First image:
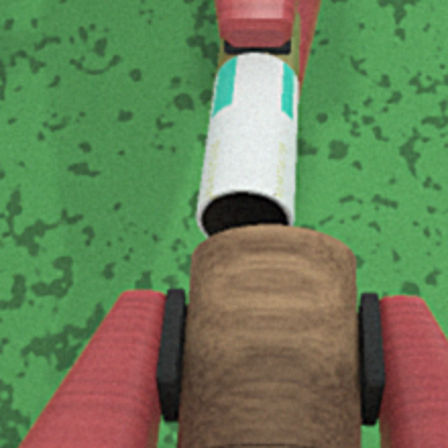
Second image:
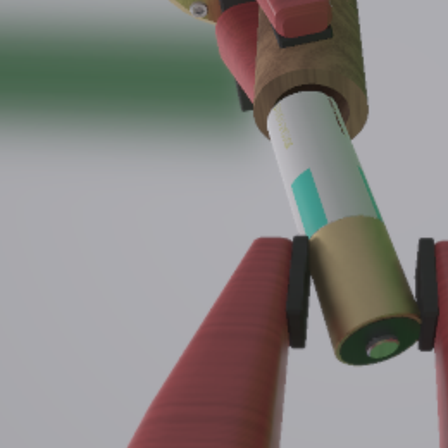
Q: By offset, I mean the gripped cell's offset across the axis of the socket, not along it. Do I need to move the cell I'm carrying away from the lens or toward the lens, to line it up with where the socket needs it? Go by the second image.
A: I need to move it away from the lens.

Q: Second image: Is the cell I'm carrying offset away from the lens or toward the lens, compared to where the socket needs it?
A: It's offset toward the lens.

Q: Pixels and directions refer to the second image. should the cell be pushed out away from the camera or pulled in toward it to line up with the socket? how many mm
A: pushed out away from the camera, 4 mm

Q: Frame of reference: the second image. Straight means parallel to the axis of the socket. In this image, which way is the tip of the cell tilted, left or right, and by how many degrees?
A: Left, 13 degrees

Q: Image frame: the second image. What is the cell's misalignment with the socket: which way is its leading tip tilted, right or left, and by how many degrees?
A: Left, 13 degrees

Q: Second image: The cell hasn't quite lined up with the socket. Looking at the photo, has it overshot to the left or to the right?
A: It has overshot to the left.
